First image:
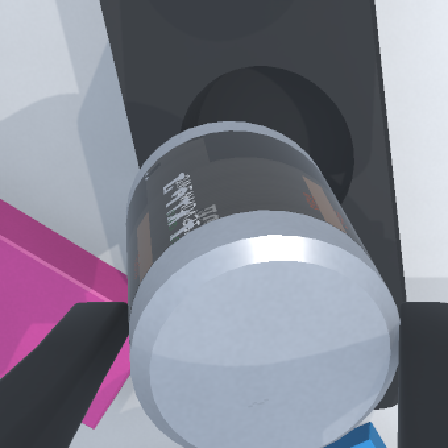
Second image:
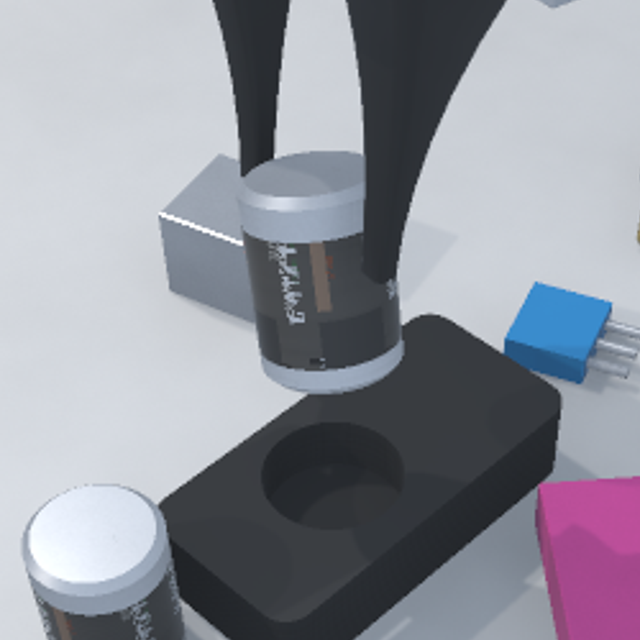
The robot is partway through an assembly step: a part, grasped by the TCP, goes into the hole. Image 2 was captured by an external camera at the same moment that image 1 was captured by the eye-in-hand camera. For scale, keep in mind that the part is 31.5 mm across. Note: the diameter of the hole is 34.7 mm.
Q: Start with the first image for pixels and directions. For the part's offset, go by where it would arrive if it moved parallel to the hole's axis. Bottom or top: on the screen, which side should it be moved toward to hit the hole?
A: top
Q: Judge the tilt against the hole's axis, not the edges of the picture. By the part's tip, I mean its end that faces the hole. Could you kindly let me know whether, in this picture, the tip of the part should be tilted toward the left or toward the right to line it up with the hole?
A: The tip should be tilted toward the right.
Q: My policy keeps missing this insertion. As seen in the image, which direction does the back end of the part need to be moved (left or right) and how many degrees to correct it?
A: Left, 17 degrees
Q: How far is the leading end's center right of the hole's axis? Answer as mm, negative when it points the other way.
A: -0.2
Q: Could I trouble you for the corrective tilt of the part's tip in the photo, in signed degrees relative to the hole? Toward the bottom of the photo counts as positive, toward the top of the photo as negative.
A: +8°
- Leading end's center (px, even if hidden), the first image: (231, 215)
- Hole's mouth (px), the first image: (266, 157)
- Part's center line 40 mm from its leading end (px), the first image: (270, 350)
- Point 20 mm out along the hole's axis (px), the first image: (248, 182)
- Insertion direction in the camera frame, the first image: [0.00, -0.41, 0.91]
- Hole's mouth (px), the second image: (333, 474)
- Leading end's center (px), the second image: (333, 365)
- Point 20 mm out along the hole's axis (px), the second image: (330, 416)
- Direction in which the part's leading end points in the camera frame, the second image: [0.10, 0.83, 0.55]
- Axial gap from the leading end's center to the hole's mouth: 35.6 mm
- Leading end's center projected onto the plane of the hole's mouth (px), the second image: (338, 471)
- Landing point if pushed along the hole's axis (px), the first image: (266, 164)
